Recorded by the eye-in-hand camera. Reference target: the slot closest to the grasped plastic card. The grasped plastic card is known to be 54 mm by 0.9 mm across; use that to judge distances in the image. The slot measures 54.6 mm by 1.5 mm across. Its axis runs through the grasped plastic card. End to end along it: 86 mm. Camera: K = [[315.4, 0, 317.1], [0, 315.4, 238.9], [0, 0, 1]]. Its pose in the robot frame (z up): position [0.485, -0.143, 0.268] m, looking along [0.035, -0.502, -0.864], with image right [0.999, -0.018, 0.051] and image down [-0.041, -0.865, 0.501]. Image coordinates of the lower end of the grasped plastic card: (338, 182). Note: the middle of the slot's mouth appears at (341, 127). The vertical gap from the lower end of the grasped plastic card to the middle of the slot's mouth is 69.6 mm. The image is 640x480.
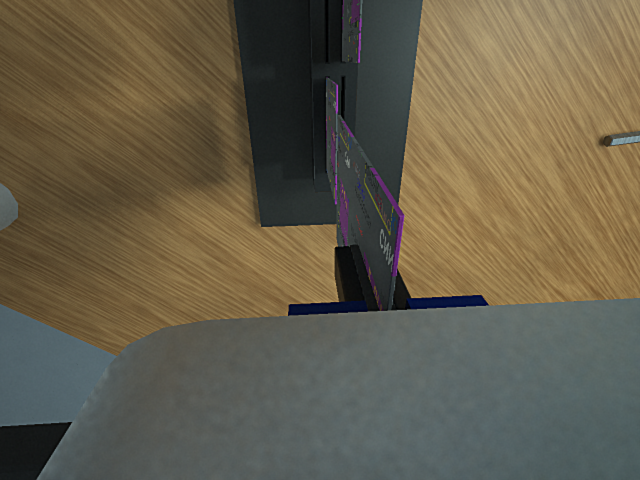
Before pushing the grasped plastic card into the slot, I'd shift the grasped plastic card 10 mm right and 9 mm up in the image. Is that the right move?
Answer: Yes. It's already straight, so go ahead.
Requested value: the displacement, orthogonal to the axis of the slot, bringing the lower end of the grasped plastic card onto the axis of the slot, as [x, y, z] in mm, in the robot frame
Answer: [9.7, 9.0, 0.0]
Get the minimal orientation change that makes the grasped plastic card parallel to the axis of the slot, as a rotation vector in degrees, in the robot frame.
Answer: [-1, 0, 0]
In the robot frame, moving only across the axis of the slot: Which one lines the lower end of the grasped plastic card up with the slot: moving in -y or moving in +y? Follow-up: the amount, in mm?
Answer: 9 mm +y
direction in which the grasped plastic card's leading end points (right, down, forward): [-0.05, -0.51, 0.86]
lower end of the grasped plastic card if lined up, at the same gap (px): (361, 160)
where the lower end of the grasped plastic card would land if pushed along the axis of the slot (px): (325, 143)
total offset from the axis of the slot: 13 mm
